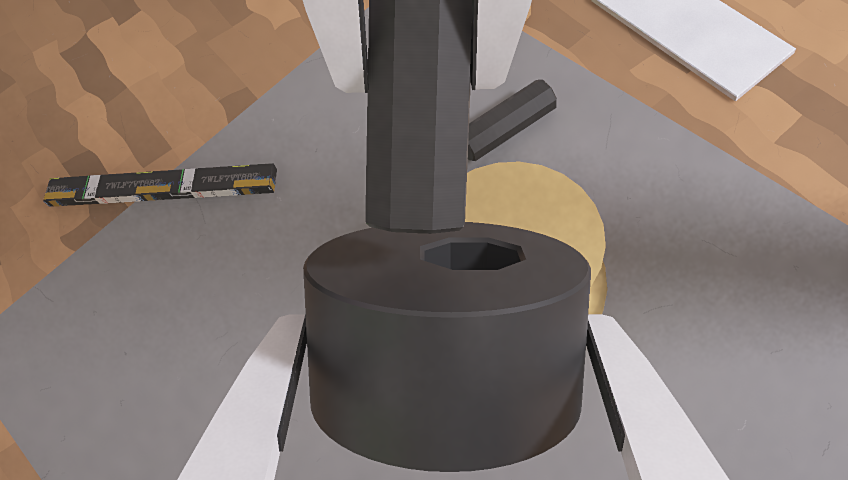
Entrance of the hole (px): (471,252)
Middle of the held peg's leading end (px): (416,226)
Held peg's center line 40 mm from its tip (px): (421,32)
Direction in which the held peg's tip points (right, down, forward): [-0.03, 0.98, 0.17]
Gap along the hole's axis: 10 mm
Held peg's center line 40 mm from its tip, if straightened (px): (415,31)
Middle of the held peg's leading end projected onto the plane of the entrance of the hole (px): (416,268)
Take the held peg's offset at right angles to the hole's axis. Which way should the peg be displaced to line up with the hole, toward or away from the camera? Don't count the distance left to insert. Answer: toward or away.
away
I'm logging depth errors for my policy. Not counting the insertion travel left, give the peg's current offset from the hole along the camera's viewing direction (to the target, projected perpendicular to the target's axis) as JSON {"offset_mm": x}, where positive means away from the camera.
{"offset_mm": -11}
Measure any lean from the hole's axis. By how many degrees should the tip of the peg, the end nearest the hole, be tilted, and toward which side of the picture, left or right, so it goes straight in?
2° to the right
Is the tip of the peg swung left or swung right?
It's swung left.
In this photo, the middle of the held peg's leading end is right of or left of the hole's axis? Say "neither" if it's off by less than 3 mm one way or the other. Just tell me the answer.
Left
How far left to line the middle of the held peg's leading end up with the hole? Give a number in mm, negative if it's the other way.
-12
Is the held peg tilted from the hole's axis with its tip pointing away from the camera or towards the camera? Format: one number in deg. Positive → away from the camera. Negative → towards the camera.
-7
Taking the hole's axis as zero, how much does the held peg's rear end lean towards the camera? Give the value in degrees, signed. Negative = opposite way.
-7
